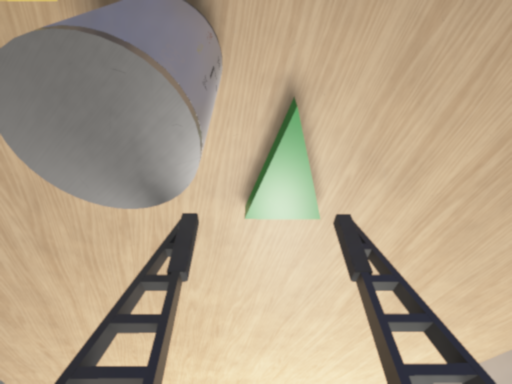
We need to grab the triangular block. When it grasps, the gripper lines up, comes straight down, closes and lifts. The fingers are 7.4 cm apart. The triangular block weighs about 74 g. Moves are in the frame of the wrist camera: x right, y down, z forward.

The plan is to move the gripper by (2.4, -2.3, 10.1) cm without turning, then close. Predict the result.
It's held firmly, and lifts cleanly.

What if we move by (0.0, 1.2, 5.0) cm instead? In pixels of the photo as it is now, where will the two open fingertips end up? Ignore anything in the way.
(213, 228) and (314, 228)

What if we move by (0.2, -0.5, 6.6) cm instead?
(219, 203) and (312, 204)
